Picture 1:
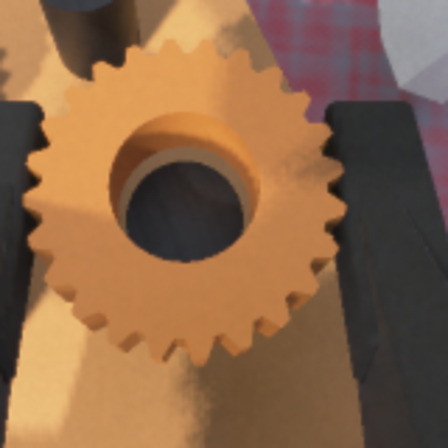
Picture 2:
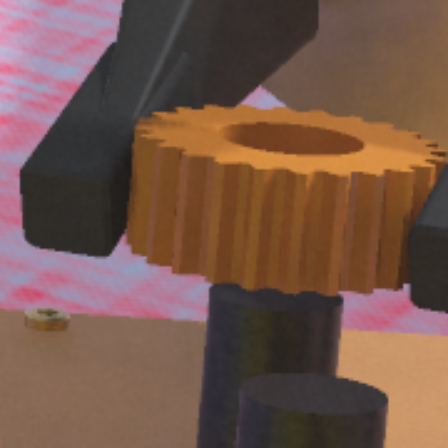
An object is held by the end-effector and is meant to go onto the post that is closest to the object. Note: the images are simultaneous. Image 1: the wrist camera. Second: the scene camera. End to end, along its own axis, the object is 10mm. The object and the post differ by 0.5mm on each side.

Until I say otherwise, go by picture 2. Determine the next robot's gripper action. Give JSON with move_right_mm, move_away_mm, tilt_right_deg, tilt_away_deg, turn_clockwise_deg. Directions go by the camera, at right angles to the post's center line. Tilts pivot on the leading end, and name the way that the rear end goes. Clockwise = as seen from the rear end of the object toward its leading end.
{"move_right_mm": 0.0, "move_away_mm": 0.0, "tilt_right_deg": 0, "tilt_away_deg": 0, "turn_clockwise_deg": 0}
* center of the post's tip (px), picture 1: [184, 218]
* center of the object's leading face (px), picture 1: [184, 211]
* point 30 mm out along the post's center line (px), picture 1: [184, 110]
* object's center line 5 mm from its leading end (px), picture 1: [184, 197]
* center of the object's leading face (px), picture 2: [280, 254]
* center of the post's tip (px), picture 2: [276, 294]
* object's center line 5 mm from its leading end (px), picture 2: [286, 194]
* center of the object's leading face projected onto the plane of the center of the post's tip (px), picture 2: [276, 294]
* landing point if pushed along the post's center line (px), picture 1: [184, 218]
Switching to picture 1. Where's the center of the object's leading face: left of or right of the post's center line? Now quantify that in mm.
0 mm
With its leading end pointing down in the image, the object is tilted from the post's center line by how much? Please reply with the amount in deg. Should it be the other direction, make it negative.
+0.3
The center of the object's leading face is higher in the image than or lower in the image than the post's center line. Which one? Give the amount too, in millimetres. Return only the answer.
0 mm
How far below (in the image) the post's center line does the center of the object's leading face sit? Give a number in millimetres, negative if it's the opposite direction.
0
